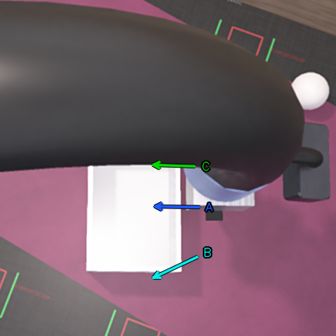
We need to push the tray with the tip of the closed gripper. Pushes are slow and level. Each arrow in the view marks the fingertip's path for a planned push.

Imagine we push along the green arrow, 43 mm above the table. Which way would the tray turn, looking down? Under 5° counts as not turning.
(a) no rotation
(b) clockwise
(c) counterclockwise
c
